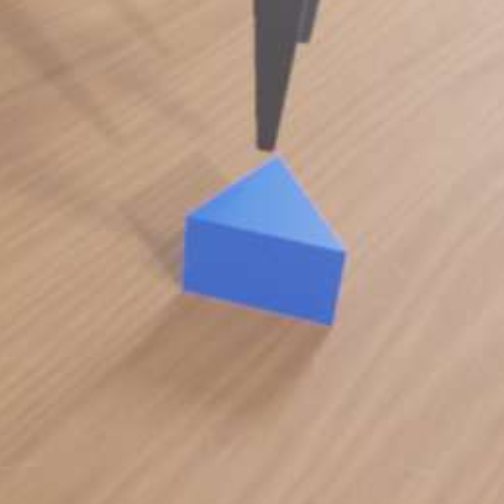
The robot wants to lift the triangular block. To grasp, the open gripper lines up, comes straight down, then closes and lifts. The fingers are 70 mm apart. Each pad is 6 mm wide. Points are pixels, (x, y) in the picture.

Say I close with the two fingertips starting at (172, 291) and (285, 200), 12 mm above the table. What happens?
It's held firmly, and lifts cleanly.
